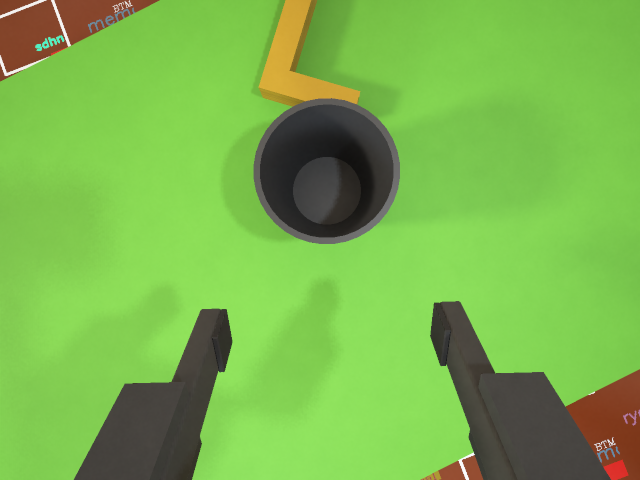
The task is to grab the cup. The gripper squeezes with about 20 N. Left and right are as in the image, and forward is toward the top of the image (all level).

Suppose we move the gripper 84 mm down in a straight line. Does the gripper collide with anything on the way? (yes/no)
no
